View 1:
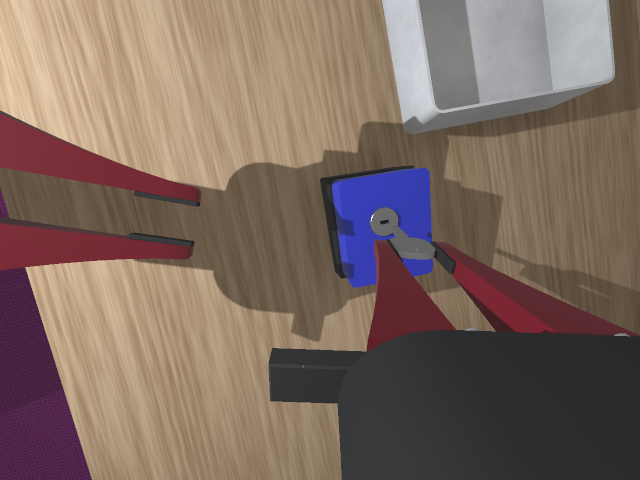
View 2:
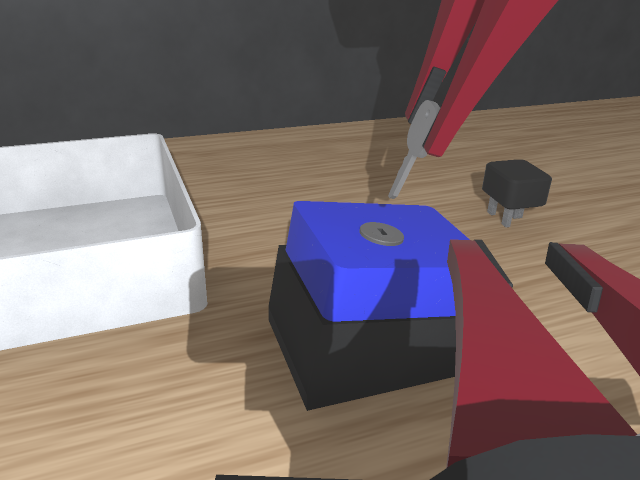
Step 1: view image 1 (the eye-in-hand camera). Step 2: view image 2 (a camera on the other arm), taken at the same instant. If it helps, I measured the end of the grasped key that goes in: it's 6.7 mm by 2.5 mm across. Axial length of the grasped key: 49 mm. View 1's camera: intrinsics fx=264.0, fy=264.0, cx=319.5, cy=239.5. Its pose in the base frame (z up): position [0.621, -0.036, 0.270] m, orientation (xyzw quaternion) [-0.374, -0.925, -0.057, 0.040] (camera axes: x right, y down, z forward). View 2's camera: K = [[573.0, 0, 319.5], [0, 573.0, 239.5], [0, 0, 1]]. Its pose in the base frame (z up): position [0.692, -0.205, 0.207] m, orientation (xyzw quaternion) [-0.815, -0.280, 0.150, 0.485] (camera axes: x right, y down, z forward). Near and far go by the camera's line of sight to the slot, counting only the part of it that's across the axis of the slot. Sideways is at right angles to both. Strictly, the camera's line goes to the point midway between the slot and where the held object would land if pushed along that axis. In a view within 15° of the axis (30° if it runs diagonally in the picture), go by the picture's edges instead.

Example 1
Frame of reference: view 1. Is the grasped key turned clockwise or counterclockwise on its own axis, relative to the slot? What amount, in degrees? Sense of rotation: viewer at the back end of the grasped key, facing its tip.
Hard to tell from this view: probably between 33.0 deg clockwise and 4.0 deg clockwise. A closer look or another angle would help.
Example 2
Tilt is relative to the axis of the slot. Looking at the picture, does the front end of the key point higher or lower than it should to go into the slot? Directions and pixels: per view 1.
higher
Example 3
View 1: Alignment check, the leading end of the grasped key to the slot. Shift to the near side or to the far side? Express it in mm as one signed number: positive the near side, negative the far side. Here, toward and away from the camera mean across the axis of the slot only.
-0.1
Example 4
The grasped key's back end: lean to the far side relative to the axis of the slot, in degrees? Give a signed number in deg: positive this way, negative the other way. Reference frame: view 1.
-4.6
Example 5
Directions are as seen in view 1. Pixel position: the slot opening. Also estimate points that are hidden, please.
(384, 222)
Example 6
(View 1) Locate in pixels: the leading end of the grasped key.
(394, 226)
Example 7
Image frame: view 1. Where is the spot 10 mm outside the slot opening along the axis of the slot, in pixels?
(389, 224)
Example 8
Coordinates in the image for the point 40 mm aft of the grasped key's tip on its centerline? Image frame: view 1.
(412, 249)
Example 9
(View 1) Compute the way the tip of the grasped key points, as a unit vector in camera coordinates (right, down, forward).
[0.01, -0.37, 0.93]
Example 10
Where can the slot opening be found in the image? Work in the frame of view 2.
(382, 231)
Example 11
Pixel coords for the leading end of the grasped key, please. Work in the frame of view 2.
(391, 197)
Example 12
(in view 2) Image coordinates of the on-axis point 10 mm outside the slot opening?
(386, 213)
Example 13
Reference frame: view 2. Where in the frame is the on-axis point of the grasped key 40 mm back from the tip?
(427, 123)
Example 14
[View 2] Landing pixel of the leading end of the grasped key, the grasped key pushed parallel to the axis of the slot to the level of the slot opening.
(382, 231)
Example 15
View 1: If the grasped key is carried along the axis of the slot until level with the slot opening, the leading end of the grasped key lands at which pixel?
(384, 222)
